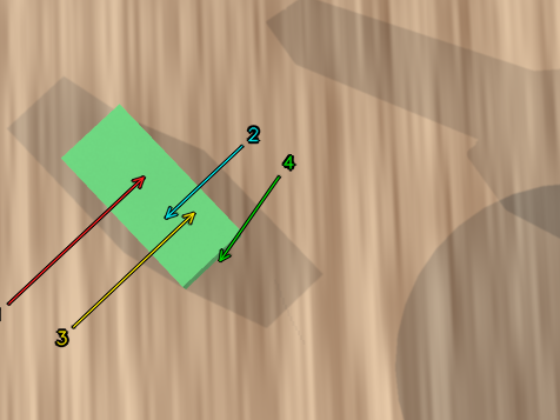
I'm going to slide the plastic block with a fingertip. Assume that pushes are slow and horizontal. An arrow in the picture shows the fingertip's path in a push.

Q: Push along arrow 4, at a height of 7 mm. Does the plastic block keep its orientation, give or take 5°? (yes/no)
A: no
